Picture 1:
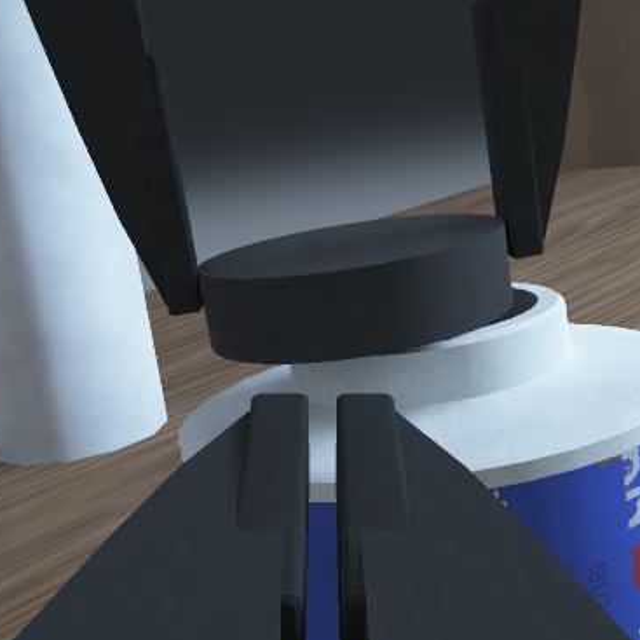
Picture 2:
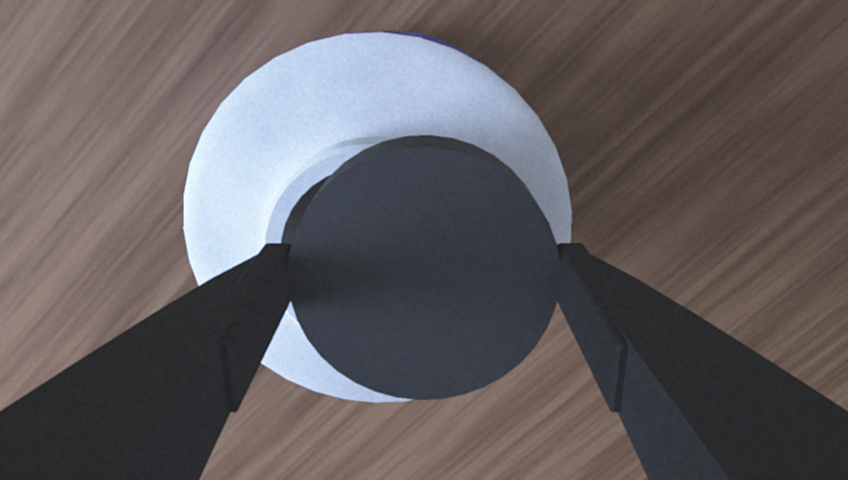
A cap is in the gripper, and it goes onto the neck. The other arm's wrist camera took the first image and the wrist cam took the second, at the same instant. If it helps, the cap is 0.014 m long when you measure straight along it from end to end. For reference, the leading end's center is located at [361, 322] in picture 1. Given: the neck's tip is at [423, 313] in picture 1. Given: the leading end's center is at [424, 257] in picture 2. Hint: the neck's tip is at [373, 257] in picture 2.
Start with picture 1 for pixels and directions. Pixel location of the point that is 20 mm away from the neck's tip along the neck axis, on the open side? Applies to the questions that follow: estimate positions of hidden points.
[407, 199]
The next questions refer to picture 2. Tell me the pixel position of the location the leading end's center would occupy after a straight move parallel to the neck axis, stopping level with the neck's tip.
[424, 257]
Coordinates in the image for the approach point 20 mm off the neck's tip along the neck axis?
[365, 294]
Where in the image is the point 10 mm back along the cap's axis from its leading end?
[424, 274]
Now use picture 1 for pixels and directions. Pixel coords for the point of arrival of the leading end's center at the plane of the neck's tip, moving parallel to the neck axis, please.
[361, 323]
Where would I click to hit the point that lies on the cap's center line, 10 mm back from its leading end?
[352, 266]
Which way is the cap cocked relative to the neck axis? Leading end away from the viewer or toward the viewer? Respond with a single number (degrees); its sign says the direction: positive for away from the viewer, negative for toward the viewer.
0
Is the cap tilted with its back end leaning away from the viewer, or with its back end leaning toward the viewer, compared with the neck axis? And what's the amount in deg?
0°
